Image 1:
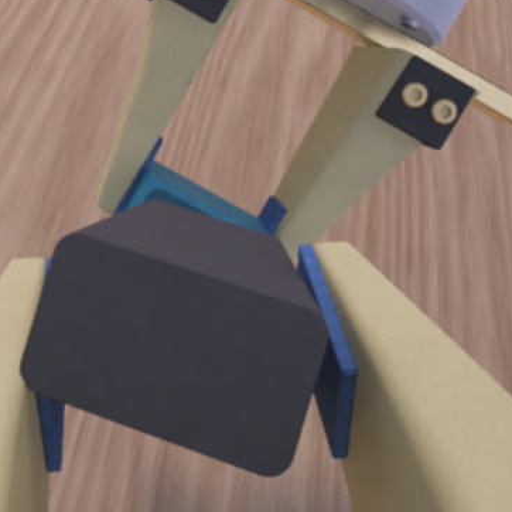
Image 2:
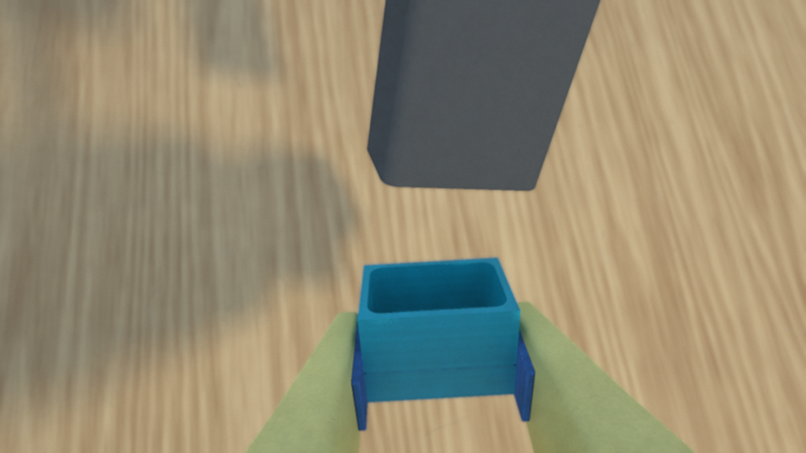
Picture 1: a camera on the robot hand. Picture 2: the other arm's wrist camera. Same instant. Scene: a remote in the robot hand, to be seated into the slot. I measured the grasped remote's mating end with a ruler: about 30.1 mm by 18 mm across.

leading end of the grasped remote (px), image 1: (202, 259)
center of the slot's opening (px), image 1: (189, 247)
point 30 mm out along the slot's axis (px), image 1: (201, 289)
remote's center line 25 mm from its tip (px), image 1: (196, 276)
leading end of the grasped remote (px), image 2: (449, 167)
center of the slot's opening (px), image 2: (434, 285)
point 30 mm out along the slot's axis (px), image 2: (430, 163)
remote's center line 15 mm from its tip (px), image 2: (467, 90)
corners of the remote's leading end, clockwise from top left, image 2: (364, 145), (499, 153), (540, 192), (382, 187)
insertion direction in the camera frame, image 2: [0.06, 0.90, 0.44]
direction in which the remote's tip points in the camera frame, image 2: [-0.16, 0.84, 0.51]
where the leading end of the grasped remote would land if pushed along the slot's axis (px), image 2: (450, 299)
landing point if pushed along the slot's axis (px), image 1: (190, 221)
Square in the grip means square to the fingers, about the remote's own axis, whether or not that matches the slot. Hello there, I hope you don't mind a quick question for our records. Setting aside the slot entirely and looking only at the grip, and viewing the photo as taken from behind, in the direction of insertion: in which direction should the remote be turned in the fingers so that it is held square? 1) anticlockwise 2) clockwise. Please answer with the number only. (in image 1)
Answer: 1
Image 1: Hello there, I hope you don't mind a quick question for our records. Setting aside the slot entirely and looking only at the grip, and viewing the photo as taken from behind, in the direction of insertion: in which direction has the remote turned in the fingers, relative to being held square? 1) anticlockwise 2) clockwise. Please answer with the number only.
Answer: 2
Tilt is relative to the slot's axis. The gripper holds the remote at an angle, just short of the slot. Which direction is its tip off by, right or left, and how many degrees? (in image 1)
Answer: Right, 5 degrees
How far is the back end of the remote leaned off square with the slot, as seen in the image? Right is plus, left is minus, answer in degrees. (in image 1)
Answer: -5°
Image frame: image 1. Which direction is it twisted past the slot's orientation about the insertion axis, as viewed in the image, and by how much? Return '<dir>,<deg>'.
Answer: counterclockwise,13
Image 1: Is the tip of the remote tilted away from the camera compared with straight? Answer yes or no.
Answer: yes
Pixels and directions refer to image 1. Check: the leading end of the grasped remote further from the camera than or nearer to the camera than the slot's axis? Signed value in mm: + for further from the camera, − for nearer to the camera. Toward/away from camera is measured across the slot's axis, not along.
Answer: -6.3
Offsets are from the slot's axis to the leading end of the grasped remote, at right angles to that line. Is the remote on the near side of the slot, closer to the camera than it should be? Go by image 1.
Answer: Yes
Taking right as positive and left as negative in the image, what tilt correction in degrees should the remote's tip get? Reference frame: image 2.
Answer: 13°
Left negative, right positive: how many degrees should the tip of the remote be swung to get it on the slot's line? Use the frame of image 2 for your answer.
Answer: 13°
